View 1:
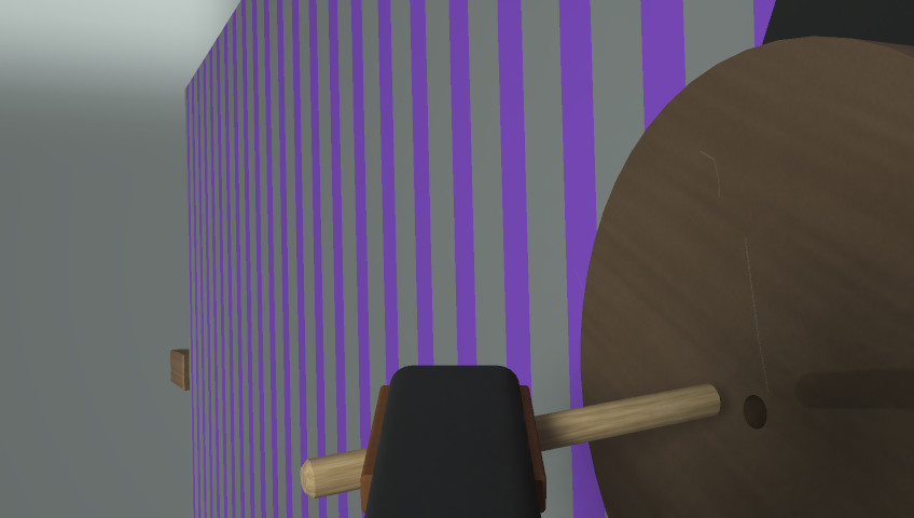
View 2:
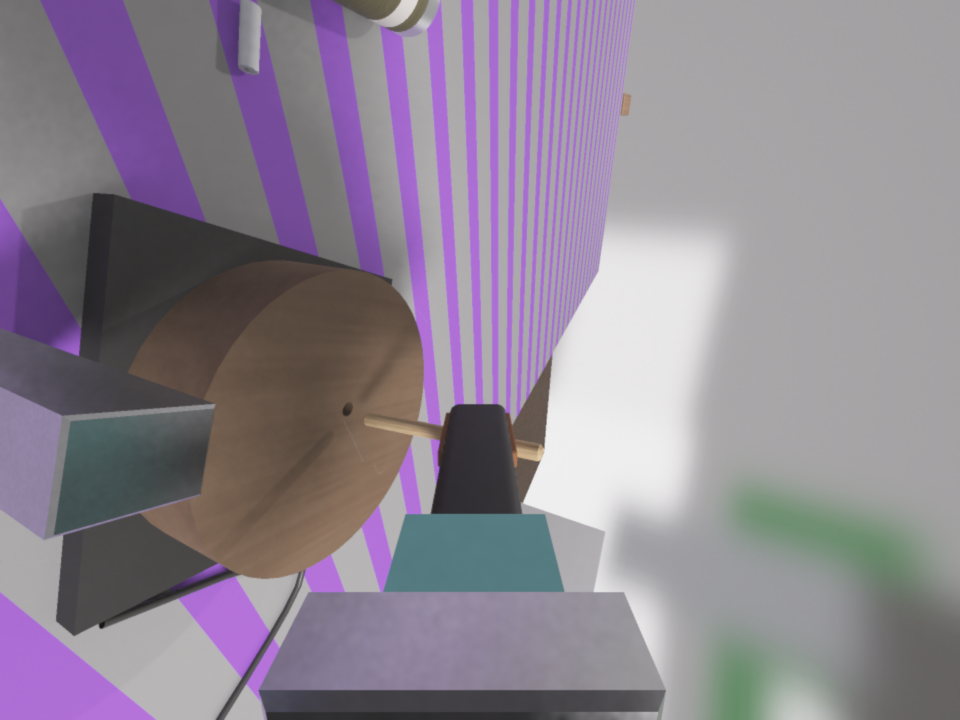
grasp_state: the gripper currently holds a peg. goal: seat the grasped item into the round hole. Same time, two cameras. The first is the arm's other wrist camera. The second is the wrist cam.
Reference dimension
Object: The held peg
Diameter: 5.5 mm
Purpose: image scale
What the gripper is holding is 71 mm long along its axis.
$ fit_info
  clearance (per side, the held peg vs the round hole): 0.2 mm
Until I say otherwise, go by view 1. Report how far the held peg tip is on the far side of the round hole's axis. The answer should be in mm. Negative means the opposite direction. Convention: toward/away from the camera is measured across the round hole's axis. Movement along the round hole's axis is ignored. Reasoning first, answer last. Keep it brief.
View 1: tip at x=714, y=398, round hole at x=754, y=412
View 2: tip at x=366, y=418, round hole at x=347, y=409
Let g be the gap along the axis, d the offset away from view 1's camera, and s the offset downward in view 1
s ≈ -2.9 mm
In view 1 it looks 6.2 mm out along the axis: 0.75 g + 0.66 d + 0.01 s = 6.2
In view 2 it looks 1.2 mm across the axis (down is positive): -0.84 d - 0.55 s = 1.2
Solving: g = 7.9 mm, d = 0.5 mm
=> 0.5
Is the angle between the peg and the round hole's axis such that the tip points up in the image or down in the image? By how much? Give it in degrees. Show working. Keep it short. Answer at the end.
Tip at x=714, y=398
50 mm back along its center line: x=442, y=452
If it were straight, that would be at x=444, y=423
The difference has a component of 29.4 px down in the image
At about 6.88 px/mm, that's 29.4 / 6.88 = 4.3 mm
Its back end leans asin(4.3 / 50) = 5° that way, so its tip points up in the image
=> Up, 5°
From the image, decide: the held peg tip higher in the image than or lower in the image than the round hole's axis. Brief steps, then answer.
Tip at x=714, y=398, round hole at x=754, y=412
Gap along the axis ≈ 7.9 mm
Pushed straight in, it lands at x=750, y=395
Its miss has a component of 16.9 px up in the image
Scale that way ≈ 5.89 px/mm
Offset = 16.9 / 5.89 = 2.9 mm
=> Higher
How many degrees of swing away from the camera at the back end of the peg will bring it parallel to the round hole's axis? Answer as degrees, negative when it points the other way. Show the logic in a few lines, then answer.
If it were straight, the peg would be seen about 51° from end-on
It's seen about 53° from end-on
Its back end leans 53 - 51 = 2° away from the camera, so its tip points toward the camera
=> -2
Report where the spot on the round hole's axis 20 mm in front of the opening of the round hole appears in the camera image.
x=659, y=421
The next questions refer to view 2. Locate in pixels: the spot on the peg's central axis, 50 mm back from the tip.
x=482, y=441
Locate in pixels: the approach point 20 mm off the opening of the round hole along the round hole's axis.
x=389, y=421
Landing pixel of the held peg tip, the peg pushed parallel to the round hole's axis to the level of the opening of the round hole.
x=350, y=413
